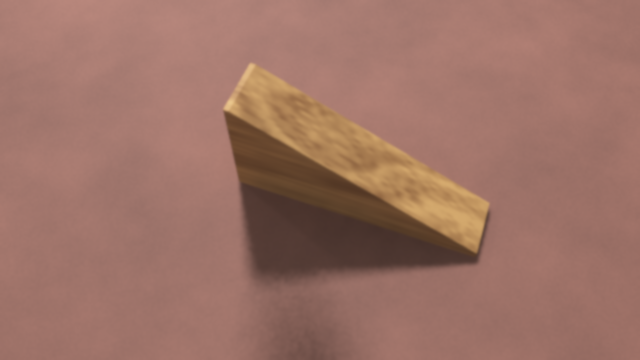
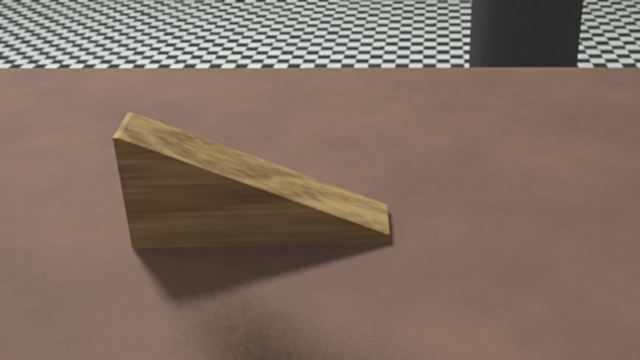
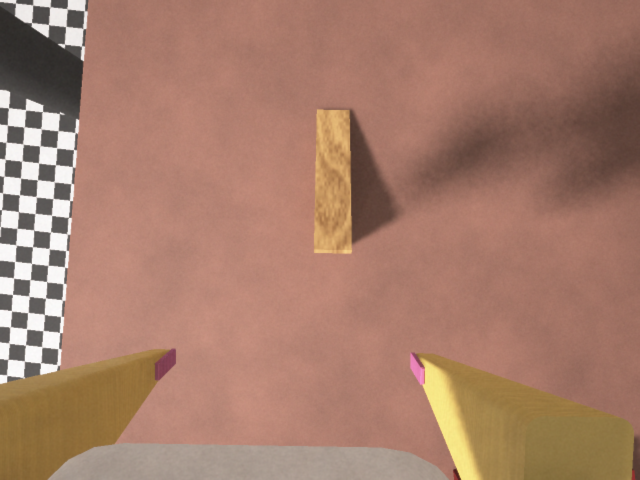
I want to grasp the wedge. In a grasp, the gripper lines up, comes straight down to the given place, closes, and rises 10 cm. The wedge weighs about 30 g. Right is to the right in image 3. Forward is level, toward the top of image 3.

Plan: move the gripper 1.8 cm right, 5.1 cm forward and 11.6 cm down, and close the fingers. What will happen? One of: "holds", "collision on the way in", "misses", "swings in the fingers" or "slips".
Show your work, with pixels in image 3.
Open fingertips: [267, 217] and [398, 219]
Their height above the table: 2.0 cm
Way in: clear.
The fingers overlap it by 1.8 cm from their tips.
Width at the pads: 2.1 cm
Once gripped, the pads press on it head-on.
Weight: about 30 g
Center of mass: [332, 198], 1.3 cm horizontally from the middle of where it's gripped
The pads can hold that.
Answer: holds

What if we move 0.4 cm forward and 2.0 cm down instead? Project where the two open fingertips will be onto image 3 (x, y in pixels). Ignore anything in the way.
[193, 330] and [399, 333]

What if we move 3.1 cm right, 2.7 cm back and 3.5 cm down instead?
[274, 388] and [461, 391]

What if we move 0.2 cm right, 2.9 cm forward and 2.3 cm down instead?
[200, 269] and [403, 272]

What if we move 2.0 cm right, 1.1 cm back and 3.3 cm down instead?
[248, 355] and [439, 358]
